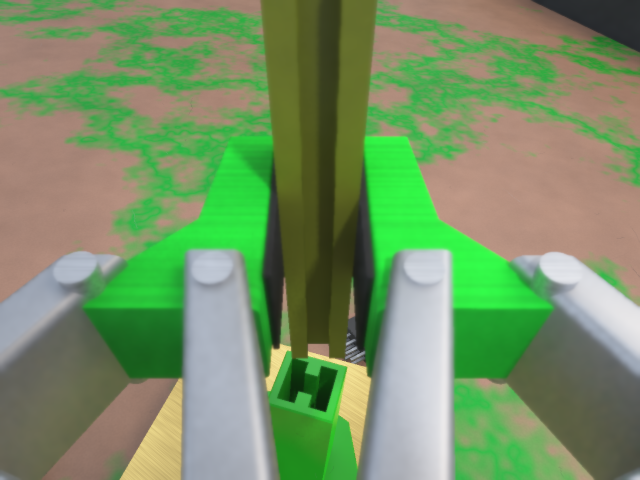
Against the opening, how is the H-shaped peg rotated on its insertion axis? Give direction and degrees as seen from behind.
Anticlockwise 15°
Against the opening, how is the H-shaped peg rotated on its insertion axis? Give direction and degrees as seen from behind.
Anticlockwise 15°
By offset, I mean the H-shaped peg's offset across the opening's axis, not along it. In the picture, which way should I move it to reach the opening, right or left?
left
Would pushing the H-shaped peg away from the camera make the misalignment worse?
No
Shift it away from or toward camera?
Away
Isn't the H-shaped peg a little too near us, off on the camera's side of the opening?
Yes
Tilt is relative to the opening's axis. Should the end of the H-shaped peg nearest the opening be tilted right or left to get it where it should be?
left
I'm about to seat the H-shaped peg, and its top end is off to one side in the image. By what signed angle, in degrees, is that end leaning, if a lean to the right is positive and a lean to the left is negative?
-3°
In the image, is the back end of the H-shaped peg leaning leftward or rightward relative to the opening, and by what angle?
Leftward, 3°
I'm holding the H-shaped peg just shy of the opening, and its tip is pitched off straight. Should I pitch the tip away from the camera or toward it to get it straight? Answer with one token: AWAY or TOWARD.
TOWARD
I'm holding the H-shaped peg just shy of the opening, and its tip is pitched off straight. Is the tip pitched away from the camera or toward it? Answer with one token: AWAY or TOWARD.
AWAY
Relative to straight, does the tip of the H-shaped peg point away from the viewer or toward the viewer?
away
